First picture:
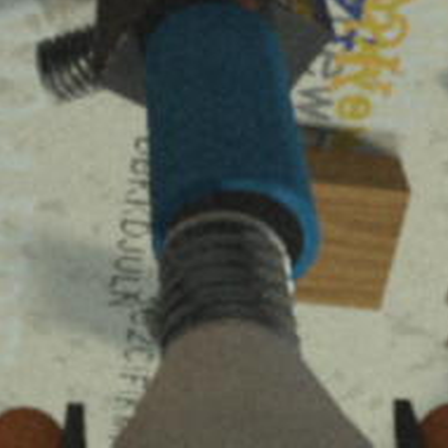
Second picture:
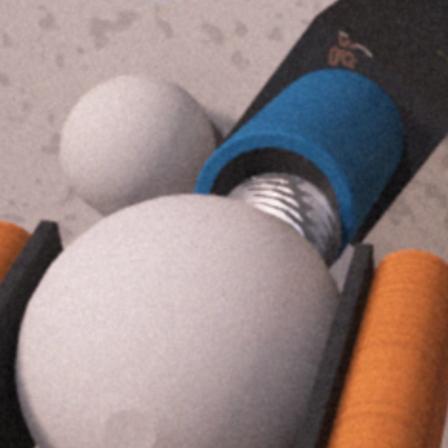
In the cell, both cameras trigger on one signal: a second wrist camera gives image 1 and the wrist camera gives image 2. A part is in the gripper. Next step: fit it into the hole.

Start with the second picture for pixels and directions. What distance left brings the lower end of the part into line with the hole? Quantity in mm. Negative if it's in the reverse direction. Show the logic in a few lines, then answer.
Leading end at [280, 229], hole at [273, 210]
Gap along the axis ≈ 3.6 mm
Pushed straight in, it lands at [288, 220]
Its miss has a component of 13.9 px right
Scale that way ≈ 7.2 px/mm
Offset = 13.9 / 7.2 = 1.9 mm
Final answer: 1.9

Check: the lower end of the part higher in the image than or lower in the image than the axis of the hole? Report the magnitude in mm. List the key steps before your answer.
Leading end at [280, 229], hole at [273, 210]
Gap along the axis ≈ 3.6 mm
Pushed straight in, it lands at [288, 220]
Its miss has a component of 10.1 px toward the bottom of the picture
Scale that way ≈ 6.91 px/mm
Offset = 10.1 / 6.91 = 1.5 mm
Final answer: Lower, 1.5 mm

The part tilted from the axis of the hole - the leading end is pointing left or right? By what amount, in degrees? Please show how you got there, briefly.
Leading end at [280, 229]
50 mm back along its center line: [145, 412]
If it were straight, that would be at [137, 412]
The difference has a component of 8.2 px right
At about 10.3 px/mm, that's 8.2 / 10.3 = 0.8 mm
Its tail end leans asin(0.8 / 50) = 1° that way, so its leading end points left
Final answer: Left, 1 degree
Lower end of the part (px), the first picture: [222, 257]
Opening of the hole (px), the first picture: [235, 242]
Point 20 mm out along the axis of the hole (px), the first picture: [252, 380]
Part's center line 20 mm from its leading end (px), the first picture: [234, 402]
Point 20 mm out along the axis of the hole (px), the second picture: [227, 265]
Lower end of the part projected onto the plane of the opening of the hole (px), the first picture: [219, 235]
